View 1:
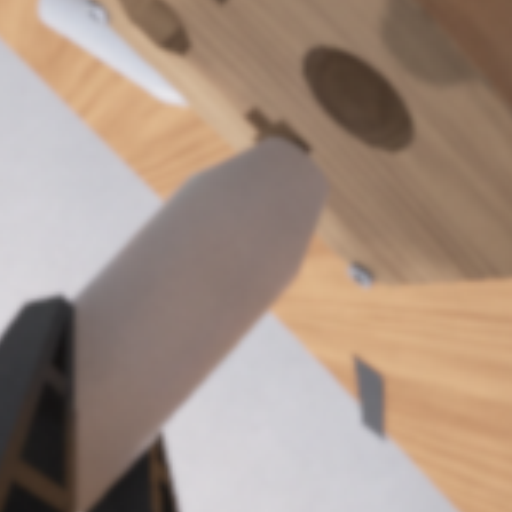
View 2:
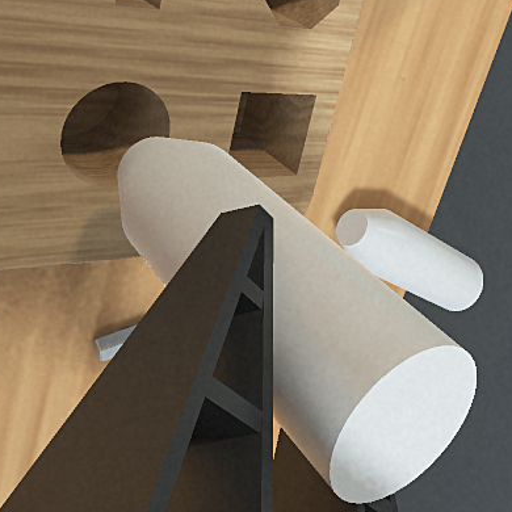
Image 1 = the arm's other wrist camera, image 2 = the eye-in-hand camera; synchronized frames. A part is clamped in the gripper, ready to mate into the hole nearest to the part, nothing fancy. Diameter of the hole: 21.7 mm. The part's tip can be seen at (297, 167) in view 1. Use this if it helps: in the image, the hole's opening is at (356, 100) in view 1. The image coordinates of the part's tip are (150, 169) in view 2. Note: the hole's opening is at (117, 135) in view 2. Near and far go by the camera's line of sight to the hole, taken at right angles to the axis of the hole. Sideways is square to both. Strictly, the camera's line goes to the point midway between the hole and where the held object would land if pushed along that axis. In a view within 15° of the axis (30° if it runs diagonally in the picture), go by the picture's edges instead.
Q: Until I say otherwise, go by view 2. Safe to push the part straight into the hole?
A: Yes. It's lined up and straight, so push it straight in.

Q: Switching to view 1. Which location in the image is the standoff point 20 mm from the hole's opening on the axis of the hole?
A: (277, 189)

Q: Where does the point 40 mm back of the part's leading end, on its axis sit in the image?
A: (111, 369)

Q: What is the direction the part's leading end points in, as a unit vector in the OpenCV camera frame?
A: [0.68, -0.72, 0.15]

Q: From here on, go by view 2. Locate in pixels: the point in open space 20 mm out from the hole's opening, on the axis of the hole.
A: (162, 180)

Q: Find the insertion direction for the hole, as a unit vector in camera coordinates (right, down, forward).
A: [-0.57, -0.42, 0.71]

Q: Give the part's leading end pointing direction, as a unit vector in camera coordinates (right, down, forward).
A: [-0.57, -0.42, 0.71]

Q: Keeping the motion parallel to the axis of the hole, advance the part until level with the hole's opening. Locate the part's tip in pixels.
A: (117, 135)

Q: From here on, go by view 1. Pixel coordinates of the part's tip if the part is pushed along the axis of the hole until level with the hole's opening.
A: (357, 100)
